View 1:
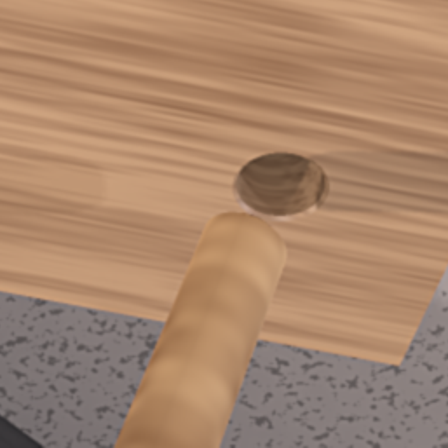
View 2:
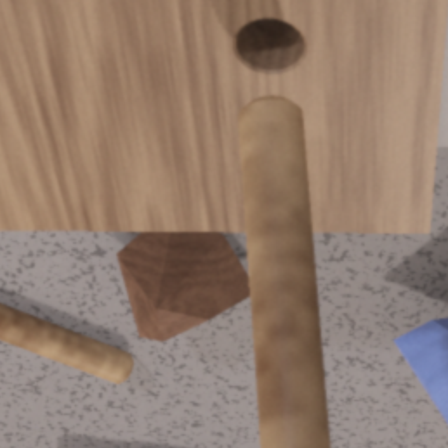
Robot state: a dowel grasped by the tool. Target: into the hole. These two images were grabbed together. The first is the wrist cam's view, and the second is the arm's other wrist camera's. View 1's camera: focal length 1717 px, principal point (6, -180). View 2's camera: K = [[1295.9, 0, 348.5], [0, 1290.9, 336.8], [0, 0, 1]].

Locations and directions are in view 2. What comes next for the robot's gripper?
Swing the dowel's back end 7 degrees left and 17 degrees towards the camera, pivoting on its tip. Move the dowel 2.7 mm towards the camera. Then guide it straight in.

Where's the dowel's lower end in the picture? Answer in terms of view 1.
(248, 234)

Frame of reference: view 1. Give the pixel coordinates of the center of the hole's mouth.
(280, 187)

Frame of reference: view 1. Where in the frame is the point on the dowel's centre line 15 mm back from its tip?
(186, 395)

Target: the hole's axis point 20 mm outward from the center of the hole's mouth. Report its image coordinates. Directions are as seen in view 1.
(297, 405)

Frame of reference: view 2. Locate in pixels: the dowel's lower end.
(270, 106)

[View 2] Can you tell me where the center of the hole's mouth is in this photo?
(270, 46)

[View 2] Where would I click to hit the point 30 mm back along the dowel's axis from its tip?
(292, 404)

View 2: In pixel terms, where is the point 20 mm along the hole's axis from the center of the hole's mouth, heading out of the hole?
(260, 202)

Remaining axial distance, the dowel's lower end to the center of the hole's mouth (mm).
5.4 mm

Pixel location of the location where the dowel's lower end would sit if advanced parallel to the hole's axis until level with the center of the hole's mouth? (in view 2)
(272, 67)

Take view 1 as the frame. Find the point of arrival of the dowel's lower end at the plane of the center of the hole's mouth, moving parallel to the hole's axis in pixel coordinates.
(245, 181)
